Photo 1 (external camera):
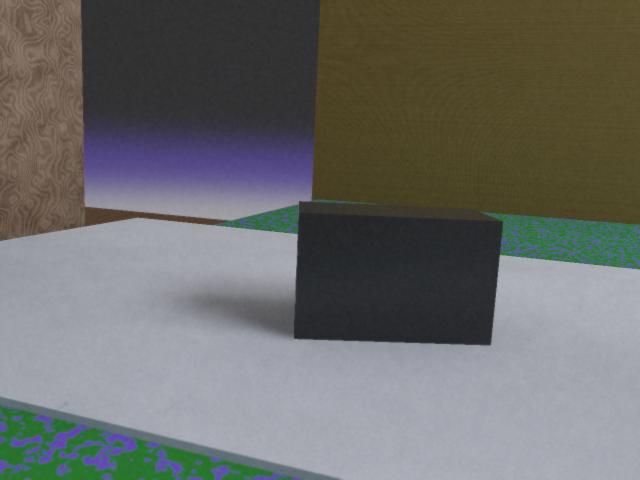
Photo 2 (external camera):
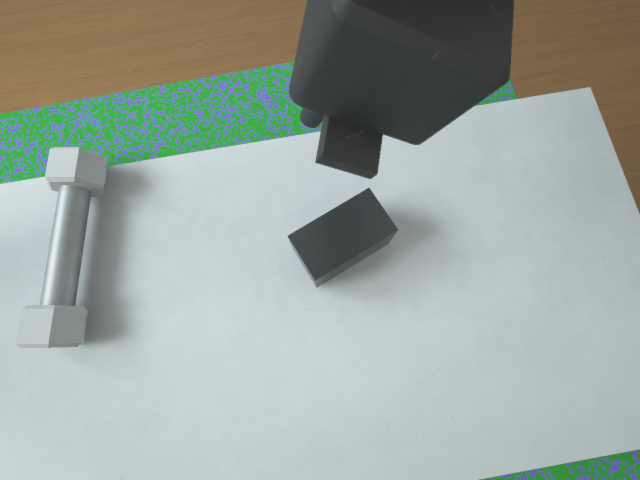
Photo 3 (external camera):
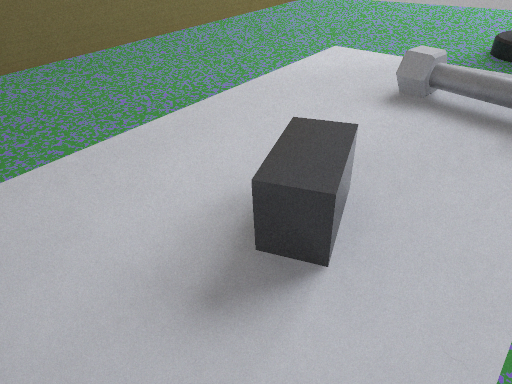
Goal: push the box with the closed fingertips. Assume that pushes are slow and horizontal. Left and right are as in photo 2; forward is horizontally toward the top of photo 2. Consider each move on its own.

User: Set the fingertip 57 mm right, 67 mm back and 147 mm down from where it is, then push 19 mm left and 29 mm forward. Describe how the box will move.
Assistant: It slides, and turns counterclockwise by about 30° (seen from above).

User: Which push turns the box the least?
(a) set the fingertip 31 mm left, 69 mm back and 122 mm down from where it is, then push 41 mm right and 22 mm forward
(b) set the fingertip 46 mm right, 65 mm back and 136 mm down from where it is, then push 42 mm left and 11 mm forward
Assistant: (a)

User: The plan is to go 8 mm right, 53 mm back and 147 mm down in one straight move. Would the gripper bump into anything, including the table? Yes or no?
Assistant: Yes

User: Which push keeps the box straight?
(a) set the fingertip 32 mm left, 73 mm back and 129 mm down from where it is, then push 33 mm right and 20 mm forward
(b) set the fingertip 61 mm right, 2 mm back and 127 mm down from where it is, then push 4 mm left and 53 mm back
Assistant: (a)

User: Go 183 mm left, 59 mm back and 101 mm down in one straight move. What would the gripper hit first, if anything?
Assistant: Nothing

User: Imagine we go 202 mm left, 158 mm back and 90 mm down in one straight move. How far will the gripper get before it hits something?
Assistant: All the way
